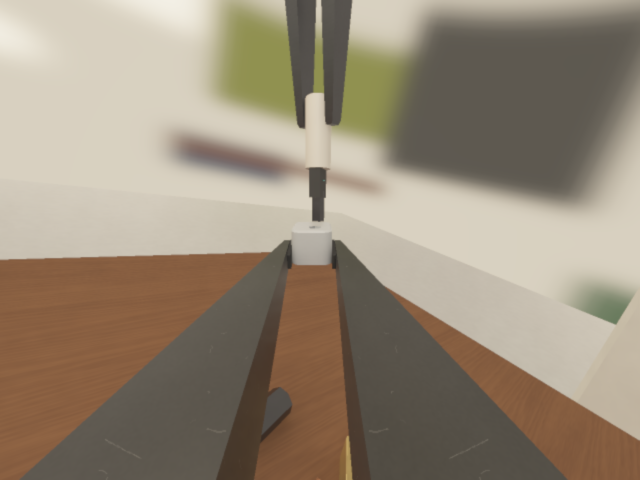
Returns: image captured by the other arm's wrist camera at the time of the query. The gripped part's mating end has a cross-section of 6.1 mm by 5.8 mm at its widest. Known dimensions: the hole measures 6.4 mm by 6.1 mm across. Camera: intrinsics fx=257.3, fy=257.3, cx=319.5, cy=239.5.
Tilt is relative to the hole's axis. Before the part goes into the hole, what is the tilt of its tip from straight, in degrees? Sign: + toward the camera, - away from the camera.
+6°
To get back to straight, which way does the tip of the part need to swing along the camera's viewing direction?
Away from the camera
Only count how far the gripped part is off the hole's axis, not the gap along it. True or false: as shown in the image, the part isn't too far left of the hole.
True
